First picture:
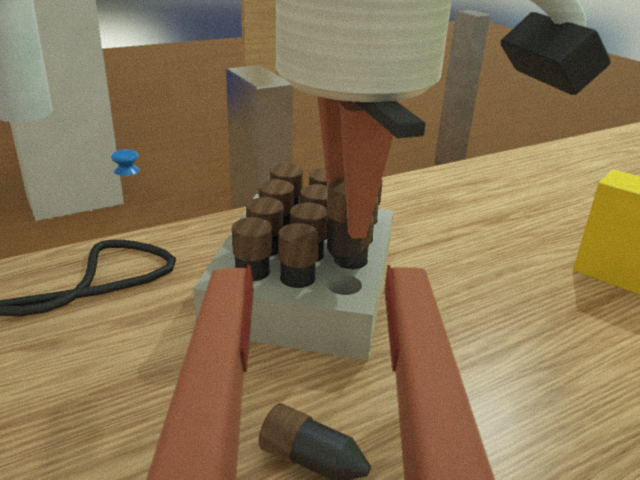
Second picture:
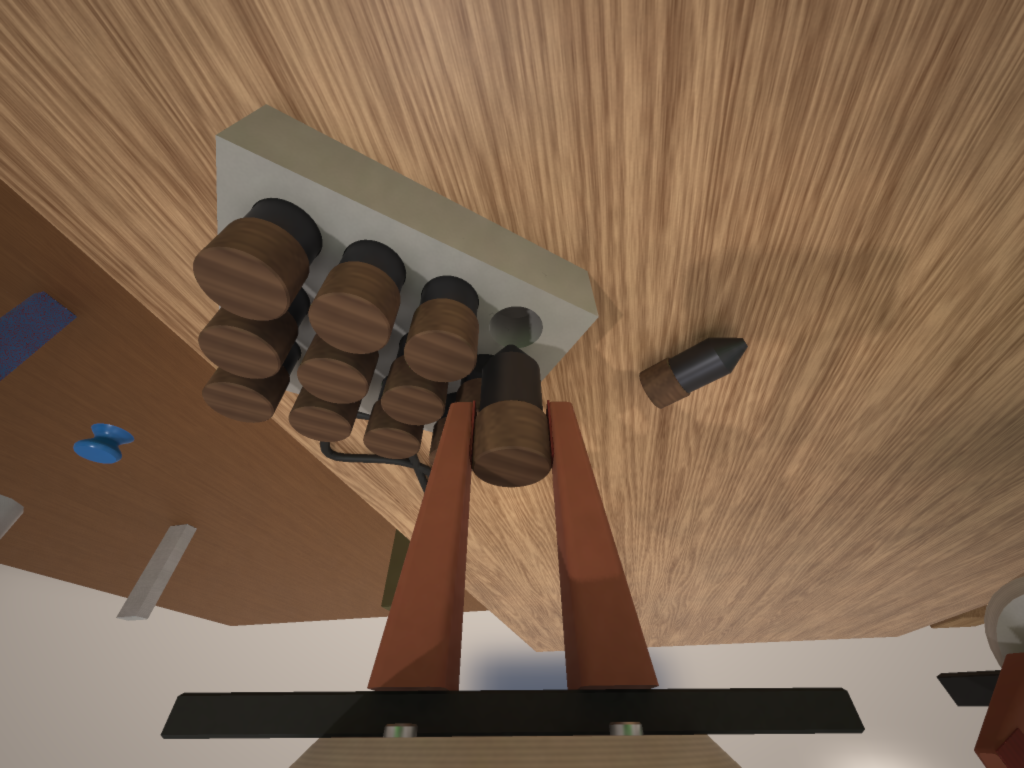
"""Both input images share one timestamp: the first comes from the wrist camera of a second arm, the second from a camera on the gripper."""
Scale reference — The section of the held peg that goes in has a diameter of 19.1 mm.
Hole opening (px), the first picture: (343, 284)
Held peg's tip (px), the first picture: (343, 265)
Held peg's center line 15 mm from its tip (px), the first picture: (345, 241)
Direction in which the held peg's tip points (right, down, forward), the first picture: [-0.04, 0.86, 0.50]
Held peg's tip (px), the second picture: (510, 349)
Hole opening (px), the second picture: (515, 328)
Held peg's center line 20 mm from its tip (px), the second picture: (511, 392)
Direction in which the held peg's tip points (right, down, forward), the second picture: [-0.01, -0.74, 0.67]
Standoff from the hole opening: 10.9 mm
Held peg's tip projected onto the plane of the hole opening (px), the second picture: (510, 329)
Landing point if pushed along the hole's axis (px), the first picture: (342, 282)

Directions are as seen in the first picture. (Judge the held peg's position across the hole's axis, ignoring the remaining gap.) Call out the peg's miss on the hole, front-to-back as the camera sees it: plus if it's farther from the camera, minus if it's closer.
+1.6 mm

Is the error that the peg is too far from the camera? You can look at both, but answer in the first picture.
Yes
